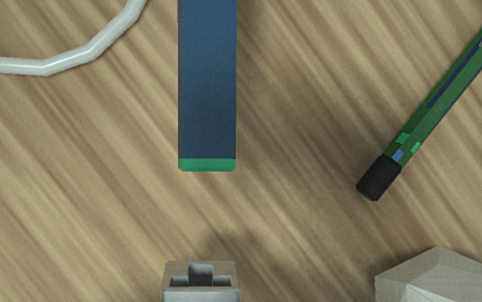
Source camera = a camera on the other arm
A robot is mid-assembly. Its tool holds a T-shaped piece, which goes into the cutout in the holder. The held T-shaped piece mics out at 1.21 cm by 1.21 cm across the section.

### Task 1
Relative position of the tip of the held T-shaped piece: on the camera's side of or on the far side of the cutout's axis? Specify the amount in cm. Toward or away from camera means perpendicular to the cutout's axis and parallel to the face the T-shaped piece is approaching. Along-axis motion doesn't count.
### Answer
Far side, 0.18 cm
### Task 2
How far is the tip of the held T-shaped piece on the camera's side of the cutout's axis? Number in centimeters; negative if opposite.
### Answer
-0.18
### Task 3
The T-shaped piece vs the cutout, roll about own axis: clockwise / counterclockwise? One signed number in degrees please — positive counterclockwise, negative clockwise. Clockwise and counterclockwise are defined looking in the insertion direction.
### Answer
+20
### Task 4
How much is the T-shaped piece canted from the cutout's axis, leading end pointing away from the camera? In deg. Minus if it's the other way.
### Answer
-10
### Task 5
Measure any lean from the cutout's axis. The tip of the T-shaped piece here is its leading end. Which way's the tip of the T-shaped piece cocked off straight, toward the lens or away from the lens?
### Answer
Toward
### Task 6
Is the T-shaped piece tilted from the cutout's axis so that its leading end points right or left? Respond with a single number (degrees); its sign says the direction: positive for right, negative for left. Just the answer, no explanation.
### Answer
0
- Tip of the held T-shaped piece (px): (200, 171)
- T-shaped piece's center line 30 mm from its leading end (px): (200, 37)
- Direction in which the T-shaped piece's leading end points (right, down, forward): [0.00, 1.00, 0.06]
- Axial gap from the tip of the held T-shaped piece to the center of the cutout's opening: 2.41 cm
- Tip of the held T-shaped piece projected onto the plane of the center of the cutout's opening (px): (200, 270)
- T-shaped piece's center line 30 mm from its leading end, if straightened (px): (200, 32)
